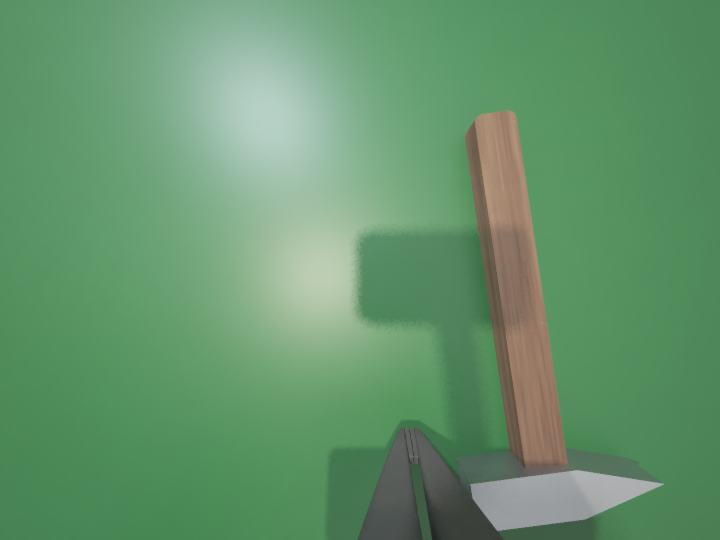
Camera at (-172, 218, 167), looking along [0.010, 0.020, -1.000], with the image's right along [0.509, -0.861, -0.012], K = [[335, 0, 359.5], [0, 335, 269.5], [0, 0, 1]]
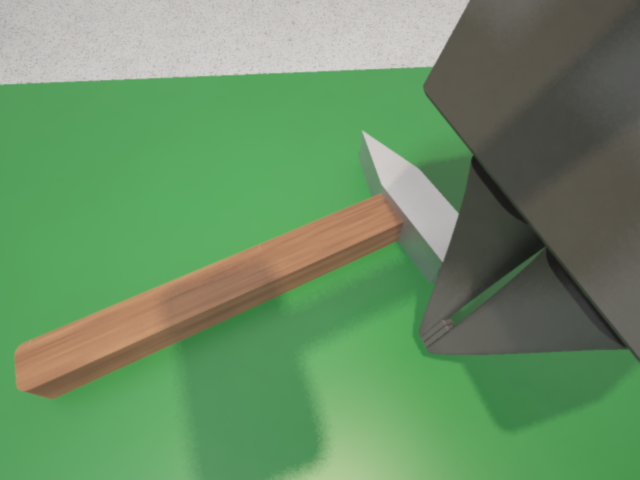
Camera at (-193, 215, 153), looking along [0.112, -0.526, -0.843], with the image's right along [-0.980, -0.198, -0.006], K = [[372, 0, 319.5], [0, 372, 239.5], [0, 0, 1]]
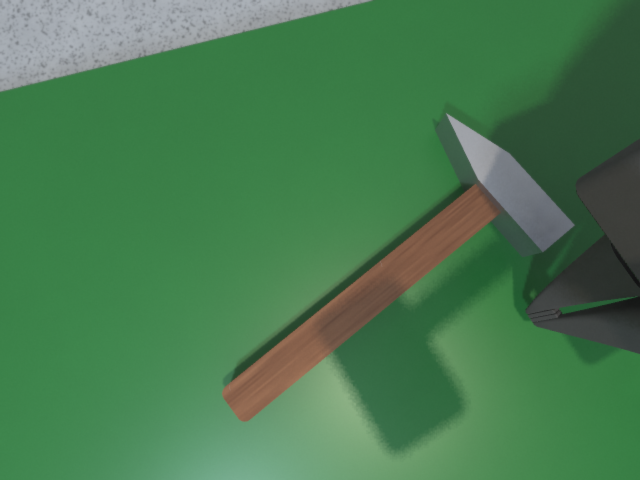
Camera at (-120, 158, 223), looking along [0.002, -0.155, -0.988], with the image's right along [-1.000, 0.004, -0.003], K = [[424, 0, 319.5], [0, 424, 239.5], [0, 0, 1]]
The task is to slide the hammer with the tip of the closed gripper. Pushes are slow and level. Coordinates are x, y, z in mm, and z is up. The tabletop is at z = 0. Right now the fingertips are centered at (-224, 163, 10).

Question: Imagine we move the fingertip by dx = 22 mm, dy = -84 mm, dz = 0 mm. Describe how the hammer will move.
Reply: It slides along with almost no turn.
